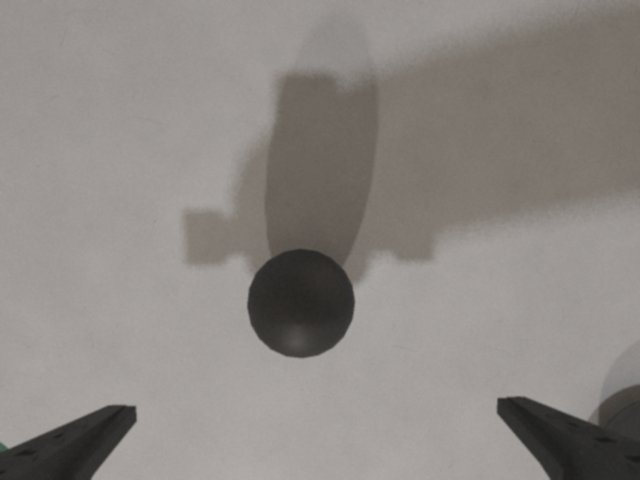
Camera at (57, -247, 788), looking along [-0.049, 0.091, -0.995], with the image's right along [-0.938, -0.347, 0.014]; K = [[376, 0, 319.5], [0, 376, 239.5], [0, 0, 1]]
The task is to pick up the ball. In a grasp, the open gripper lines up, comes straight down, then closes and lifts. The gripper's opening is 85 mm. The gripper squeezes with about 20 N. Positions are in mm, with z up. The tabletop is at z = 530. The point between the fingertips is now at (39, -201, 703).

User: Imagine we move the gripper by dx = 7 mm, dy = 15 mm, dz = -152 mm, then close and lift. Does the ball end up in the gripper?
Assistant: Yes.

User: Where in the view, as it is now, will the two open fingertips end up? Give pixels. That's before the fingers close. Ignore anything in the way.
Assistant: (230, 296) and (362, 294)

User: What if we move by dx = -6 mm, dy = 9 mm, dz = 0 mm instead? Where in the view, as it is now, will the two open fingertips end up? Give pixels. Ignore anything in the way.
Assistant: (151, 455) and (504, 447)

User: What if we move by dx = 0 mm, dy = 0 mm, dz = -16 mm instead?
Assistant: (165, 379) and (467, 373)

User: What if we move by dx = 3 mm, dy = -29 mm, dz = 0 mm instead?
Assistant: (162, 296) and (532, 289)

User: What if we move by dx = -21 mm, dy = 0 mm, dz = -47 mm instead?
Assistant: (253, 359) and (486, 355)
